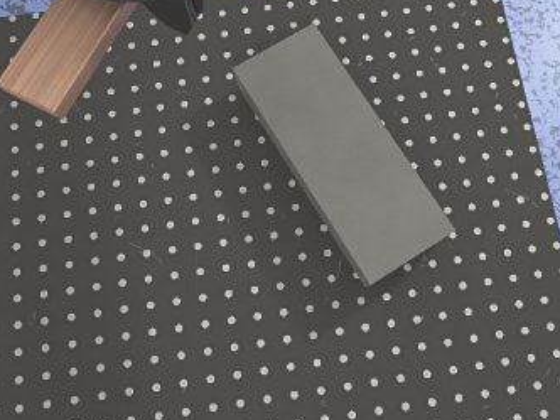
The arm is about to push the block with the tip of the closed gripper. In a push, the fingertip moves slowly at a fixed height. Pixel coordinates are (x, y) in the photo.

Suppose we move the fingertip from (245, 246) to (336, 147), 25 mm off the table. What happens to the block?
It slides along with almost no turn.
